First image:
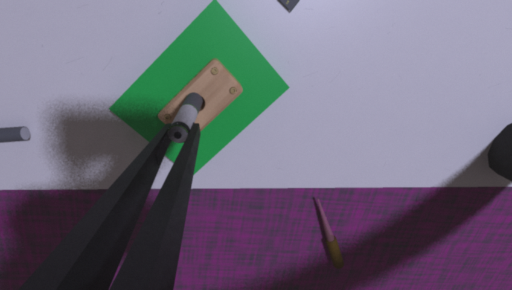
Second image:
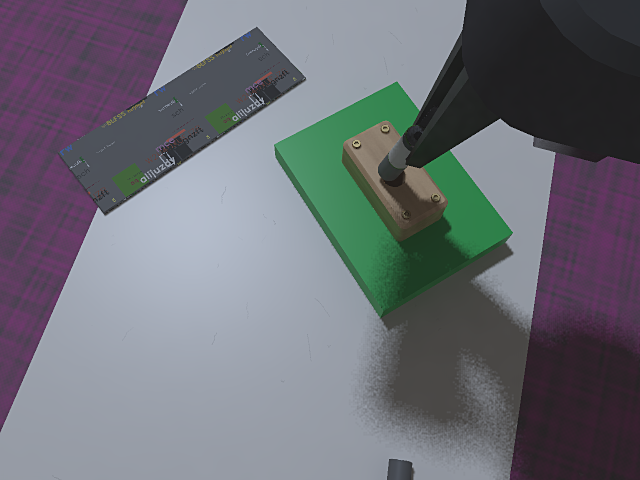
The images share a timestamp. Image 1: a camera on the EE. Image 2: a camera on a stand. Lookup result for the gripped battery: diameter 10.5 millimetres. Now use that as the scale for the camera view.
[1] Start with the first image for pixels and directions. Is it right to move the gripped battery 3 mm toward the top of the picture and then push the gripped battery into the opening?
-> Not yet. That move goes the wrong way. Swing the gripped battery's back end 7° to the right and 10° toward the top of the picture, pivoting on its leading end. Shift the gripped battery 3 mm toward the bottom of the picture. Then guide it straight in.
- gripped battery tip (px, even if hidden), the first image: [194, 100]
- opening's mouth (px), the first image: [196, 103]
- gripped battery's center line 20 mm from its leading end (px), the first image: [188, 113]
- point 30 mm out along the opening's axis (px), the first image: [192, 115]
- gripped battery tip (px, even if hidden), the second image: [388, 170]
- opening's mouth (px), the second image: [393, 175]
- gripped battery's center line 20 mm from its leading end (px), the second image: [400, 156]
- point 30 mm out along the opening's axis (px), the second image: [402, 144]
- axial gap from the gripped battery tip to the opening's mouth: 5 mm
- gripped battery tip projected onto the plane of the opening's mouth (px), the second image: [387, 175]
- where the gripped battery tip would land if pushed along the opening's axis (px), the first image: [195, 98]
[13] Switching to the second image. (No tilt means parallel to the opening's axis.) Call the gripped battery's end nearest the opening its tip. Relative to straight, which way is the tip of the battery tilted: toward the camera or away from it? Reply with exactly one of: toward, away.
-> away
